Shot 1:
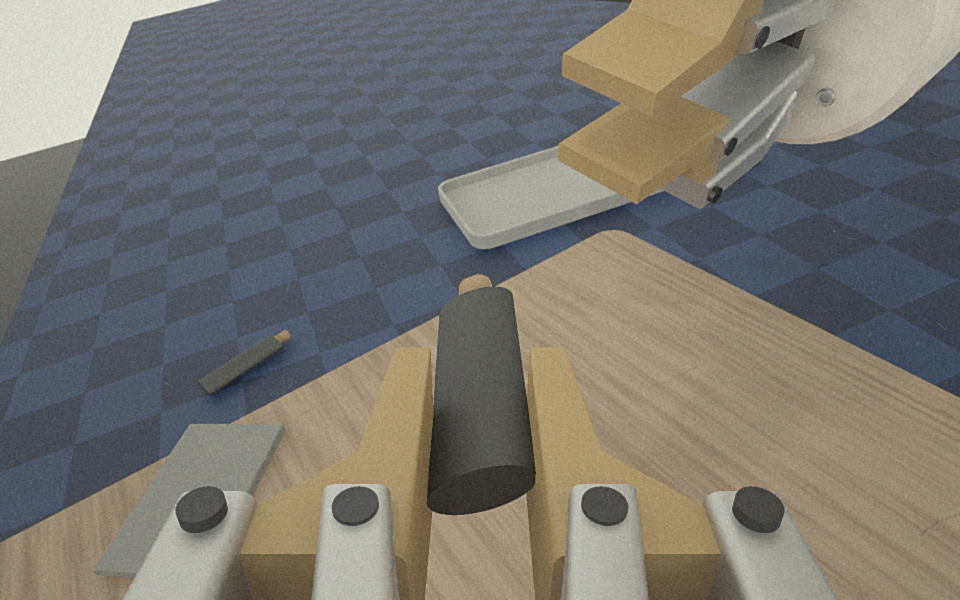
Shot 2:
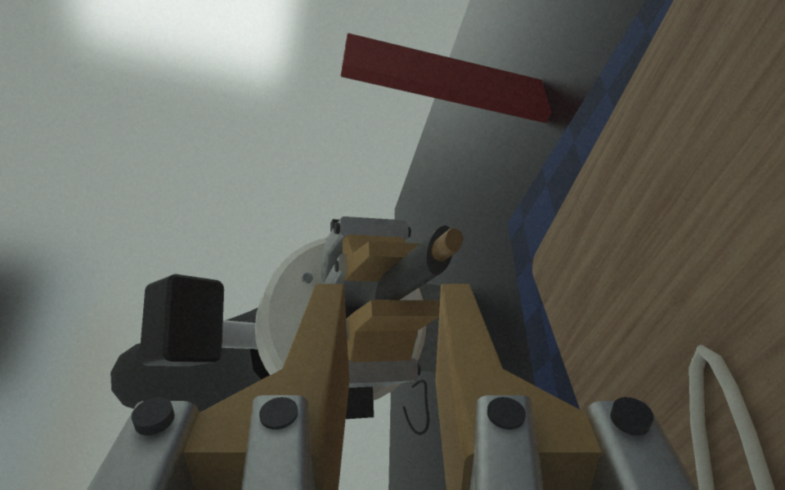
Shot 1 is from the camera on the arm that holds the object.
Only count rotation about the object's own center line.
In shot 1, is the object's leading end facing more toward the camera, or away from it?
away
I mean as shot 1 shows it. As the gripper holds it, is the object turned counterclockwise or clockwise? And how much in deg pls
22° counterclockwise
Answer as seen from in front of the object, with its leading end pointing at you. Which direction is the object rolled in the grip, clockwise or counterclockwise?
clockwise
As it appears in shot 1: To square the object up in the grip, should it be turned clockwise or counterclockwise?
clockwise
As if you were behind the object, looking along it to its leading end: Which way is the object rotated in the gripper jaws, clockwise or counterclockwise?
counterclockwise
